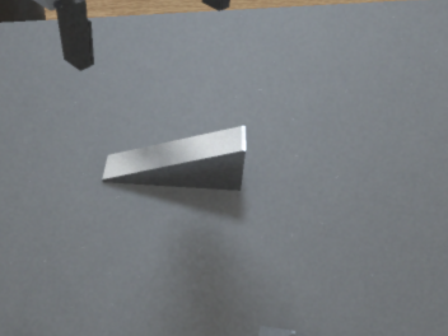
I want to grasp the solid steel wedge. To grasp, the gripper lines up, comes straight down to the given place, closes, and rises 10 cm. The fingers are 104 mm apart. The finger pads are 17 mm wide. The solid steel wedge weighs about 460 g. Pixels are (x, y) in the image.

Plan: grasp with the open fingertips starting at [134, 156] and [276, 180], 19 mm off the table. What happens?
It slips out of the fingers as they lift.
